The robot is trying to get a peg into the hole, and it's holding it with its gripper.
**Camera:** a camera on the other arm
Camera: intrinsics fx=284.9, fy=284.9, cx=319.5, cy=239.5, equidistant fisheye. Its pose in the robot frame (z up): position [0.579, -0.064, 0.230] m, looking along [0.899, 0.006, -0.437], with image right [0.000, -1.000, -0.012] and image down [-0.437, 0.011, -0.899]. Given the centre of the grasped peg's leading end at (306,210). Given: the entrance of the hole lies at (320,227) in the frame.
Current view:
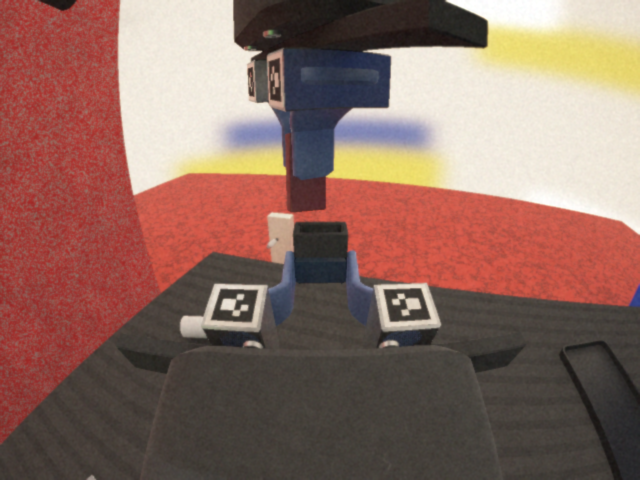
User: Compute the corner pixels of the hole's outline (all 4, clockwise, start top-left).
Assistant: (299,223), (341,223), (343,231), (298,231)
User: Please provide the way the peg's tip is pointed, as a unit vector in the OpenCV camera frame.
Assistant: [0.01, 0.96, 0.29]
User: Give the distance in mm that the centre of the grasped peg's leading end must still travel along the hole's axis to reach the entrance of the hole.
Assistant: 5 mm
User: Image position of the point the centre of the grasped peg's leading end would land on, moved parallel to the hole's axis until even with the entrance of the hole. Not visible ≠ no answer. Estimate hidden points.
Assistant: (306,222)
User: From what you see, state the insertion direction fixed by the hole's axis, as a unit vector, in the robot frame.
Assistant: [0.05, 0.01, -1.00]
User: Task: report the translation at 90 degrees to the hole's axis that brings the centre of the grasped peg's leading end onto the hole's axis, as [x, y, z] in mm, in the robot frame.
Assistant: [-4.3, -5.4, -0.3]
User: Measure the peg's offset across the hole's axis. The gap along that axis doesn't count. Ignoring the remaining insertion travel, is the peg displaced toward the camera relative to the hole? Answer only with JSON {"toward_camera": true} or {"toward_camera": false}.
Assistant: {"toward_camera": false}
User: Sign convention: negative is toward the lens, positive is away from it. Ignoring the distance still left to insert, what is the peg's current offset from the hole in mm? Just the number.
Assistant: 4
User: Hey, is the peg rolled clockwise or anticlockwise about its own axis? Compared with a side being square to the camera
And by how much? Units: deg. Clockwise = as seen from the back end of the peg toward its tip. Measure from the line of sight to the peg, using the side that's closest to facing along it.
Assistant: 20.5 deg anticlockwise
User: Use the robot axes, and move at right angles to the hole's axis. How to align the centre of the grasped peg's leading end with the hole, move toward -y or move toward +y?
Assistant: -y
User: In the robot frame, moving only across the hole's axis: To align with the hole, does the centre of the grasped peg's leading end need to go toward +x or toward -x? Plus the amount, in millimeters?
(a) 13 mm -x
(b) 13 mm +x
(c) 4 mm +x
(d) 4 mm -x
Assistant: d
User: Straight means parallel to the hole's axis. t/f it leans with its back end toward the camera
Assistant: false
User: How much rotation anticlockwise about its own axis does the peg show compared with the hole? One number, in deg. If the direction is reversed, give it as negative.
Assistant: +23.4
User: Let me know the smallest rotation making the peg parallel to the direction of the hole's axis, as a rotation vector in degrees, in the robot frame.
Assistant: [0, -12, 0]
